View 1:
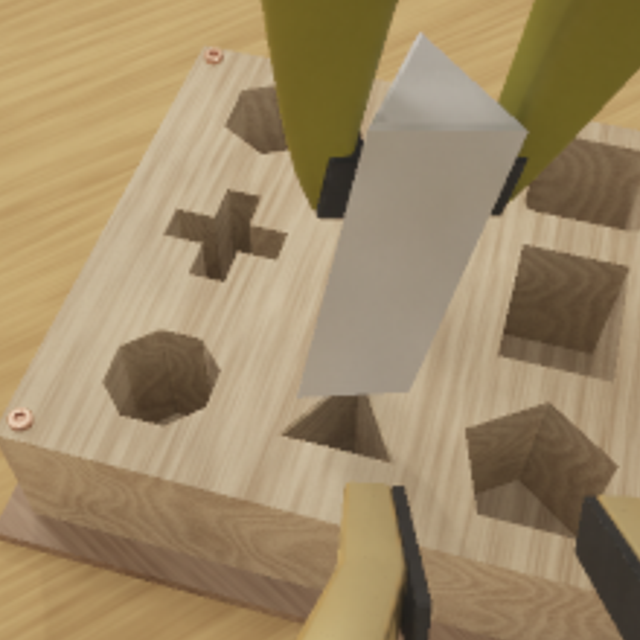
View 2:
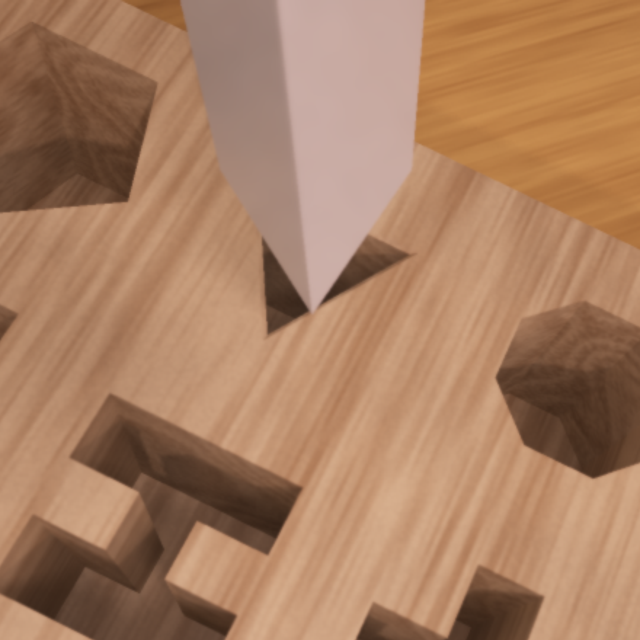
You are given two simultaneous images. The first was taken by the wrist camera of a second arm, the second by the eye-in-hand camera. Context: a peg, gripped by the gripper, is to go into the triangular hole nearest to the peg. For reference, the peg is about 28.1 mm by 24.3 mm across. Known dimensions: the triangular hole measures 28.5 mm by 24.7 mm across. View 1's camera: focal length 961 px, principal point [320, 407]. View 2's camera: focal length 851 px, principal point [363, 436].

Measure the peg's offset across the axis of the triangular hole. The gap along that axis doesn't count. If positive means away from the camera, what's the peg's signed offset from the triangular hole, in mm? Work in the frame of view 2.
-4.7 mm
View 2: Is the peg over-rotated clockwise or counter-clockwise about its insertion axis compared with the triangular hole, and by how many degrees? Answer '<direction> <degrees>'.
counter-clockwise 25
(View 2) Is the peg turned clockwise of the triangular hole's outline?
No.
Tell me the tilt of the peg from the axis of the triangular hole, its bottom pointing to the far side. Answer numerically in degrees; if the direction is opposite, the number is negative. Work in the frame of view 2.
-3
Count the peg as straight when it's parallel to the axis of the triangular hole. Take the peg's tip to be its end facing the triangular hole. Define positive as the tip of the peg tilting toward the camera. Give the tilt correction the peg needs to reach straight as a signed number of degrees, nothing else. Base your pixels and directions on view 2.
-3
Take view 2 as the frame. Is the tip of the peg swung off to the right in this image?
Yes.
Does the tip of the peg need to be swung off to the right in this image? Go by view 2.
No.
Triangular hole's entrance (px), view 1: [344, 421]
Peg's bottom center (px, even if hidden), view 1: [347, 368]
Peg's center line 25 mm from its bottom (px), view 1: [367, 308]
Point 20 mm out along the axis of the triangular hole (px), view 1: [347, 377]
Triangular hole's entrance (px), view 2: [313, 252]
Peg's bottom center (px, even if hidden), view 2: [315, 219]
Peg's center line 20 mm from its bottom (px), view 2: [306, 118]
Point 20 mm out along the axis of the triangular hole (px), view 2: [324, 179]
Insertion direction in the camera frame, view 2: [-0.13, 0.32, 0.94]
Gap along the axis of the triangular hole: 17.0 mm
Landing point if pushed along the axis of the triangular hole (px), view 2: [306, 277]
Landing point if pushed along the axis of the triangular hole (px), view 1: [345, 405]
